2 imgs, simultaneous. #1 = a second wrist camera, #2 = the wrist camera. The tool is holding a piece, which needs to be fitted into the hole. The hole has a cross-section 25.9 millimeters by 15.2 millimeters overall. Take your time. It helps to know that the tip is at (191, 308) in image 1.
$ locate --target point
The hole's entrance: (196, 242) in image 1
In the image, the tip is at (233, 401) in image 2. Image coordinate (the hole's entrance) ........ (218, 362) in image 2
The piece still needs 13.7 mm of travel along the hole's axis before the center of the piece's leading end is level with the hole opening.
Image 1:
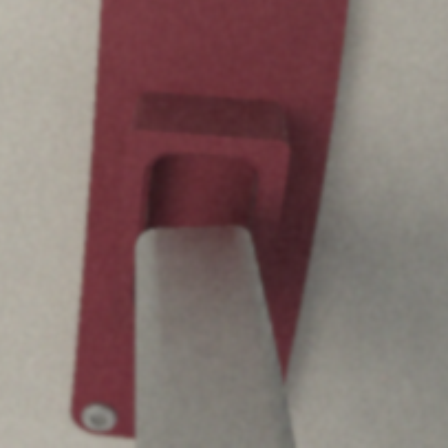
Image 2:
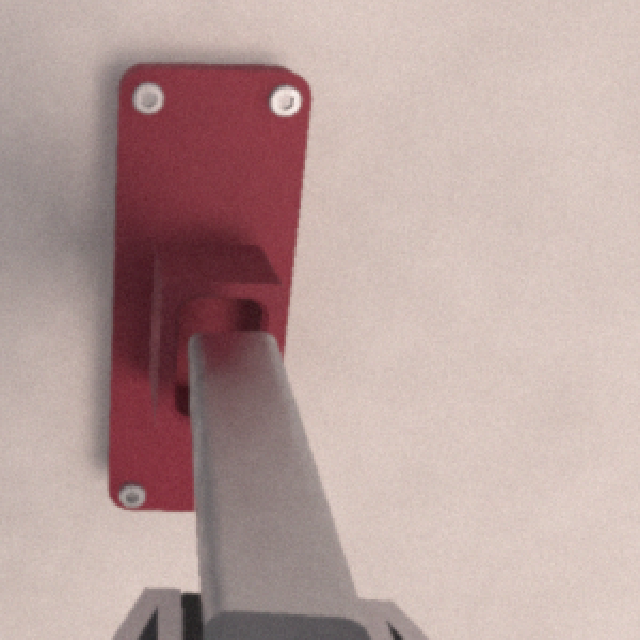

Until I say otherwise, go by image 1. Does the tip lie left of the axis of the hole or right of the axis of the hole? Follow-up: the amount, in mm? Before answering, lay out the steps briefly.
Tip at (191, 308), hole at (196, 242)
Gap along the axis ≈ 13.7 mm
Pushed straight in, it lands at (195, 256)
Its miss has a component of 0.4 px left
Scale that way ≈ 7.05 px/mm
Offset = 0.4 / 7.05 = 0.1 mm
=> left, 0.1 mm

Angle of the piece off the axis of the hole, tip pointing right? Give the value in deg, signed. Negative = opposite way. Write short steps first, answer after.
Tip at (191, 308)
20 mm back along its center line: (201, 412)
If it were straight, that would be at (183, 404)
The difference has a component of 18.7 px right
At about 9.1 px/mm, that's 18.7 / 9.1 = 2.1 mm
Its tail end leans asin(2.1 / 20) = 6° that way, so its tip points left
=> -6

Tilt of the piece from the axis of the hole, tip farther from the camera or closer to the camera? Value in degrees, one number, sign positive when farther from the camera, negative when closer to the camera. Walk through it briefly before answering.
Tip at (191, 308)
20 mm back along its center line: (201, 412)
If it were straight, that would be at (183, 404)
The difference has a component of 8.6 px farther from the camera
At about 6.77 px/mm, that's 8.6 / 6.77 = 1.3 mm
Its tail end leans asin(1.3 / 20) = 4° that way, so its tip points closer to the camera
=> -4

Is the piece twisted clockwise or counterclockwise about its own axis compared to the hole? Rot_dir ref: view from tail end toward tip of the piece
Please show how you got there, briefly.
Across its tip, its midline runs from (135, 310) to (247, 305)
Matched to the hole, that would run from (136, 306) to (246, 309)
So it's rolled about 5° counterclockwise
=> counterclockwise

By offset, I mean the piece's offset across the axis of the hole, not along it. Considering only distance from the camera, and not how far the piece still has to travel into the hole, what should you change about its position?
Move it closer to the camera

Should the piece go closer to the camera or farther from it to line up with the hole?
Closer
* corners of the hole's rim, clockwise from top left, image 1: (151, 155), (262, 163), (237, 321), (135, 312)
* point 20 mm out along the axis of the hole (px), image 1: (191, 320)
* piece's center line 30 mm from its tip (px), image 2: (259, 556)
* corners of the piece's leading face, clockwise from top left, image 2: (186, 331), (277, 331), (279, 468), (192, 466)
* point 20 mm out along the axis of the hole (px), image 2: (241, 440)
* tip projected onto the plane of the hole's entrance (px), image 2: (218, 351)

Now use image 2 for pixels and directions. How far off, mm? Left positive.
-0.7 mm

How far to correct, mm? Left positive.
0.7 mm
